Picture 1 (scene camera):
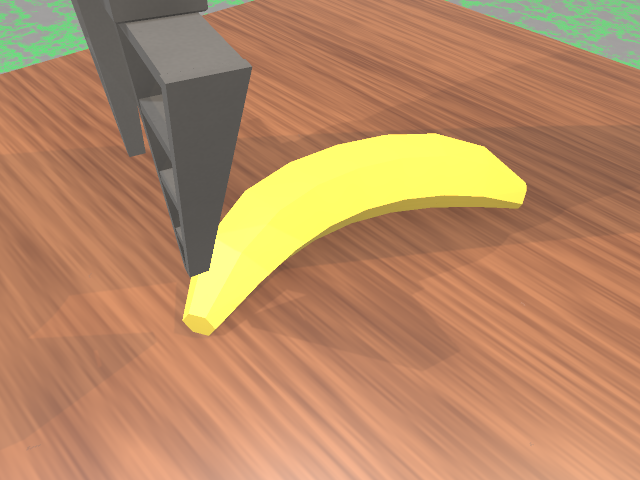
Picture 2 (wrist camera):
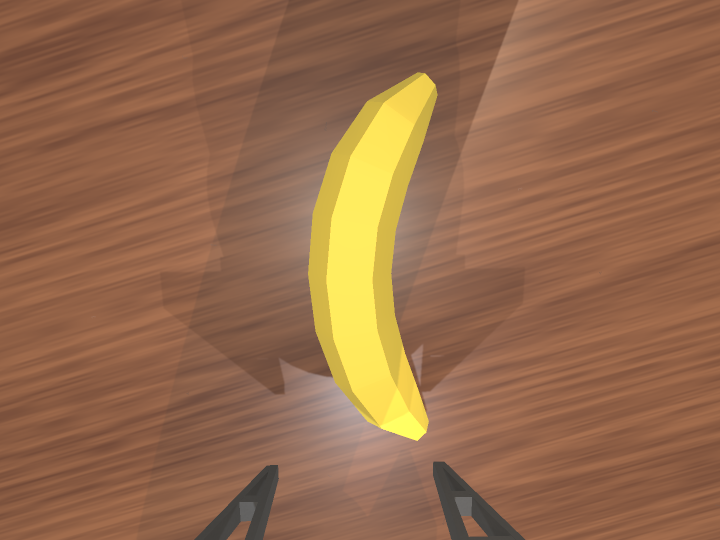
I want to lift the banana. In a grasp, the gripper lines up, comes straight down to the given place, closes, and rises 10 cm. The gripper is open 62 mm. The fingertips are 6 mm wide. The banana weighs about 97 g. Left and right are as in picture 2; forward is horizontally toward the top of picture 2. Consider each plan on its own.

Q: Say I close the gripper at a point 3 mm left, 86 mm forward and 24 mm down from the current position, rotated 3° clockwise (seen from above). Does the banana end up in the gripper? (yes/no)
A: yes

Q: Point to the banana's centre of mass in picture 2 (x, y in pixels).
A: (367, 273)

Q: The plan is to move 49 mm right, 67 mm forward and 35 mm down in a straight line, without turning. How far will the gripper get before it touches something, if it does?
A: About 41 mm

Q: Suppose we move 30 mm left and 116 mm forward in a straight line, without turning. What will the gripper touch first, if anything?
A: Nothing
